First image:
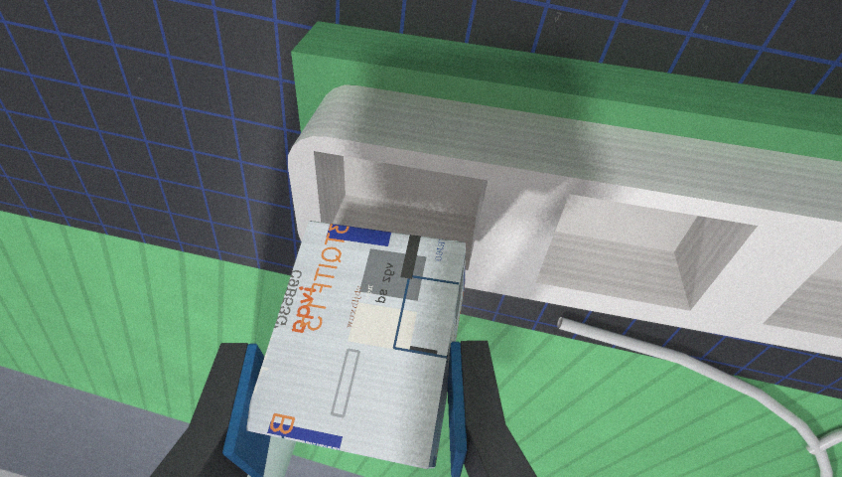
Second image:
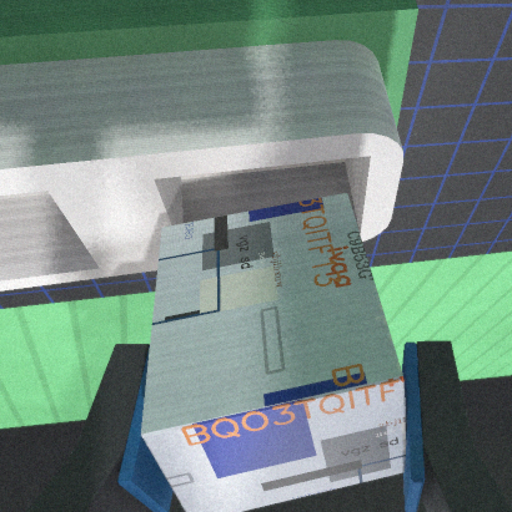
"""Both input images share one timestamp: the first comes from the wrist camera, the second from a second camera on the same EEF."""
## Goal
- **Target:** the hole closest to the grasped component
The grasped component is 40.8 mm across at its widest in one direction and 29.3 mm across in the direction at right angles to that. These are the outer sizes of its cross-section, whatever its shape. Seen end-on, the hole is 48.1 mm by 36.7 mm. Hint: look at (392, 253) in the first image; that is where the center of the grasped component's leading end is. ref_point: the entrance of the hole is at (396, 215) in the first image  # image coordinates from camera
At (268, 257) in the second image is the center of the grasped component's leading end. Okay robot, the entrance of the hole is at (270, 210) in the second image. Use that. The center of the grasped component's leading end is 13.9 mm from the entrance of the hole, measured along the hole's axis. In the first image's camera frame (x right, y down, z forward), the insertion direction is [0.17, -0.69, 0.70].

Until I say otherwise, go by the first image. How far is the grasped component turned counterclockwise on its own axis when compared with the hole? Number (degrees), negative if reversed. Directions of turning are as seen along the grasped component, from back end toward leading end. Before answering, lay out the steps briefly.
Across its leading end, its midline runs from (323, 243) to (465, 264)
Matched to the hole, that would run from (322, 240) to (465, 266)
So it's rolled about 5° counterclockwise
Final answer: 5
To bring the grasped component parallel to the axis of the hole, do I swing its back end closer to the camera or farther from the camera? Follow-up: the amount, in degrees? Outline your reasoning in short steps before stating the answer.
If it were straight, the grasped component would be seen about 48° from end-on
It's seen about 69° from end-on
Its back end leans 69 - 48 = 21° farther from the camera, so its leading end points closer to the camera
Final answer: closer, 21°
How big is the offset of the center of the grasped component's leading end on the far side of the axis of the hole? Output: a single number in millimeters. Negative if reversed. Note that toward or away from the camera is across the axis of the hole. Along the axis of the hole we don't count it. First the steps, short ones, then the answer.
The first image: leading end at (392, 253), hole at (396, 215)
The second image: leading end at (268, 257), hole at (270, 210)
Let g be the gap along the axis, d the offset away from the first image's camera, and s the offset to the right in the first image
s ≈ 2.2 mm
In the first image it looks 10.5 mm out along the axis: 0.69 g + 0.72 d - 0.01 s = 10.5
In the second image it looks 10.9 mm out along the axis: 0.85 g - 0.52 d - 0.1 s = 10.9
Solving: g = 13.9 mm, d = 1.3 mm
Final answer: 1.3
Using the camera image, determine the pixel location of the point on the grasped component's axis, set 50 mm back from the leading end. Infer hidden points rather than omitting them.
(348, 445)
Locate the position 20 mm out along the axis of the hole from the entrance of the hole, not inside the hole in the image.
(381, 264)
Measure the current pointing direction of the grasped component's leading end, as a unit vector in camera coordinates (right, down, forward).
[0.19, -0.89, 0.41]
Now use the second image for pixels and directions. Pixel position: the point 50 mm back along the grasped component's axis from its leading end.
(289, 449)
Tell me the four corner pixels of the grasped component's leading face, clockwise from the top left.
(161, 226), (347, 191), (358, 283), (196, 316)
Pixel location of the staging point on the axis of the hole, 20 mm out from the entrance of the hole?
(279, 282)
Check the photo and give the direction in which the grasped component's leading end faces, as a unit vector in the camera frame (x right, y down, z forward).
[-0.20, -0.60, 0.77]
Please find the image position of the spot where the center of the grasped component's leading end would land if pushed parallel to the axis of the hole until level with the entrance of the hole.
(262, 207)
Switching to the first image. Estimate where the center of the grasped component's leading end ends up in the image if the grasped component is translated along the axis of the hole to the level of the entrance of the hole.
(402, 220)
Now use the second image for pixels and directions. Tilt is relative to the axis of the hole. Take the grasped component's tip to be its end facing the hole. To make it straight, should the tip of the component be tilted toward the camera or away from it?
The tip should be tilted 21° toward the camera.
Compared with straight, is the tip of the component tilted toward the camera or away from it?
The tip is tilted 21° away from the camera.
